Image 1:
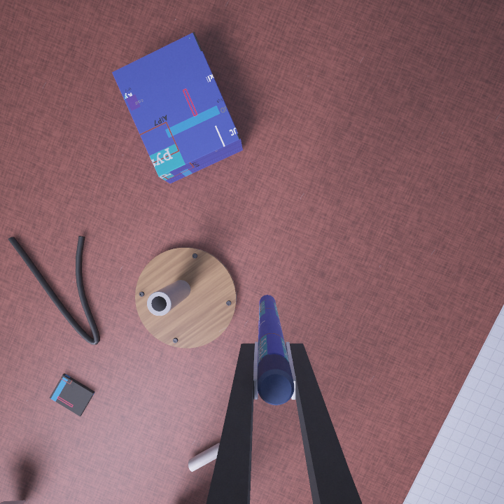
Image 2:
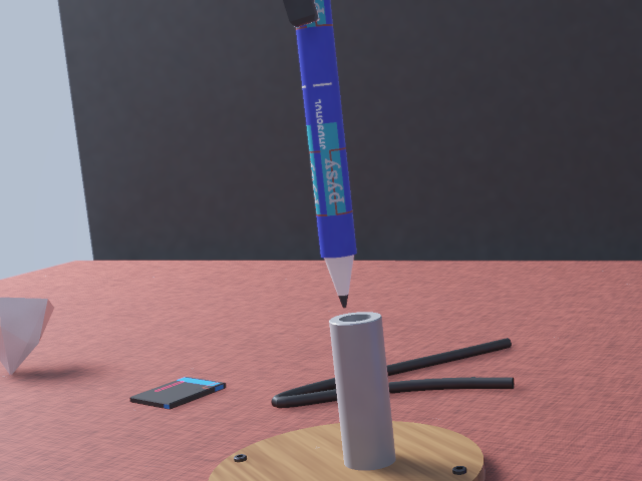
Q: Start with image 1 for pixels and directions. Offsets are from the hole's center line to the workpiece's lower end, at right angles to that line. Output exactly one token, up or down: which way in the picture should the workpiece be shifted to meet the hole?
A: down
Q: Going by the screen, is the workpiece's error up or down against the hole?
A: The error is up on the screen.
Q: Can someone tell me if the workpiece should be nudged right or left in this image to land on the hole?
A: It should be nudged left.
